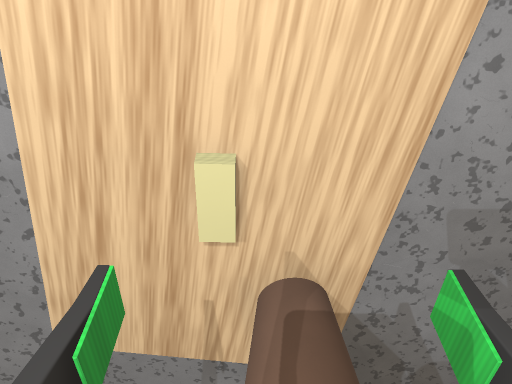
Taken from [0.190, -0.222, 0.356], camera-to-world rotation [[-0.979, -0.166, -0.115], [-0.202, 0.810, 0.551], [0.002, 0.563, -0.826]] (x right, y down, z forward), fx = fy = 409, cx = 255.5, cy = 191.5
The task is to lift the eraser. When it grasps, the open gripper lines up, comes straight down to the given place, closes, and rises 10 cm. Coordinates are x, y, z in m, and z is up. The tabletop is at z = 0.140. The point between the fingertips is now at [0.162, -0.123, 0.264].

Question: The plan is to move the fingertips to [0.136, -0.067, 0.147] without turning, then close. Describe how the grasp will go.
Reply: A finger hits the eraser on the way in.

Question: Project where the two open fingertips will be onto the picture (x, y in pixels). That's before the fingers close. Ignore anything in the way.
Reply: [209, 216] and [370, 218]

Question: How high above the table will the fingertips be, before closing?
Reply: 0.007 m

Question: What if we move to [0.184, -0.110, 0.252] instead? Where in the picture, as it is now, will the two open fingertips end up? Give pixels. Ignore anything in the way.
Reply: [67, 280] and [354, 283]

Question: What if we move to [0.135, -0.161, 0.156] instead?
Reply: [233, 82] and [440, 85]

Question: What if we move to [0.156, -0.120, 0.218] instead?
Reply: [162, 213] and [407, 217]

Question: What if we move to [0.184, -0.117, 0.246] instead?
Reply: [72, 256] and [357, 260]
